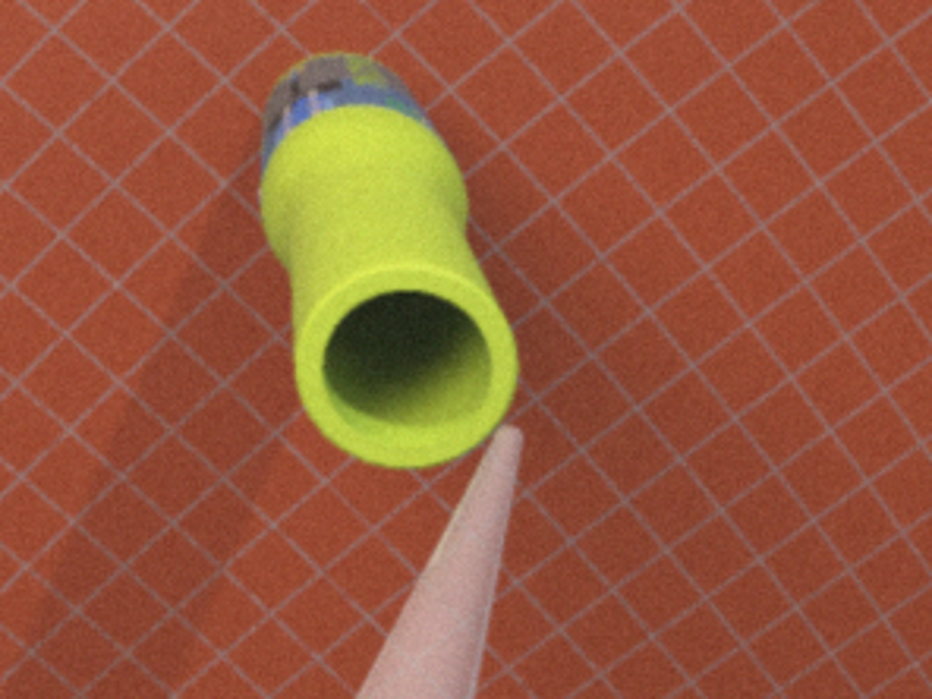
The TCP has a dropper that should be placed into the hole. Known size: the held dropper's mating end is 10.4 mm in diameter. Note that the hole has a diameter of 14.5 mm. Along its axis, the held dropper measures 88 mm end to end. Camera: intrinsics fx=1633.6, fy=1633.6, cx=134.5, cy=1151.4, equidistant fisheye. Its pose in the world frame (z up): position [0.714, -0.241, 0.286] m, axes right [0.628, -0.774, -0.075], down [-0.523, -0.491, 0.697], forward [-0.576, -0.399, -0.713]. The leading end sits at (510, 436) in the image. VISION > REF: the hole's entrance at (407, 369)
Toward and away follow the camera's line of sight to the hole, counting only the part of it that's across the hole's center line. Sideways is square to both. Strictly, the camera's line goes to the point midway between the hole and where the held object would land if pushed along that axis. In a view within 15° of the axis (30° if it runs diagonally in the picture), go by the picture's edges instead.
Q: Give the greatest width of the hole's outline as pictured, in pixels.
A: 170 px

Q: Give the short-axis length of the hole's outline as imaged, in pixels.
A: 157 px

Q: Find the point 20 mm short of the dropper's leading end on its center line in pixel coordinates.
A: (461, 574)

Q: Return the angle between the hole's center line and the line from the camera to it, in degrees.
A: 17 degrees

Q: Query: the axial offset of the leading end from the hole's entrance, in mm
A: 5.0 mm

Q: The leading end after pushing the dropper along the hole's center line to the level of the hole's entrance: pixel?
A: (502, 417)

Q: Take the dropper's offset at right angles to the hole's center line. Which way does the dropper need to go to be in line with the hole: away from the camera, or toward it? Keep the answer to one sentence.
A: It needs to go toward the camera.

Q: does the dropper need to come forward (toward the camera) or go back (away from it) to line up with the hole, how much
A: forward, 6.6 mm

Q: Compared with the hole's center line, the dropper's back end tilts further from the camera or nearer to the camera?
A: Further

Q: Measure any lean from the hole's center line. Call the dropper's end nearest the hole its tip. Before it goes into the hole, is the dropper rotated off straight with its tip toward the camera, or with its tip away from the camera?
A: It's rotated with its tip toward the camera.

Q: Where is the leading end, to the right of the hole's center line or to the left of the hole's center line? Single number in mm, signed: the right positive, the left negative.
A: +6.6

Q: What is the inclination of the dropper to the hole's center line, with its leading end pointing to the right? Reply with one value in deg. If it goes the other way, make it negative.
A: +20

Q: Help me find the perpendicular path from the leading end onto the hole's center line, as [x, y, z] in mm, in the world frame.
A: [-2.5, 9.0, 0.0]

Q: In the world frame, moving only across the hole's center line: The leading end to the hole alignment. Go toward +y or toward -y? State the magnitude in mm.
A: +y, 9.0 mm
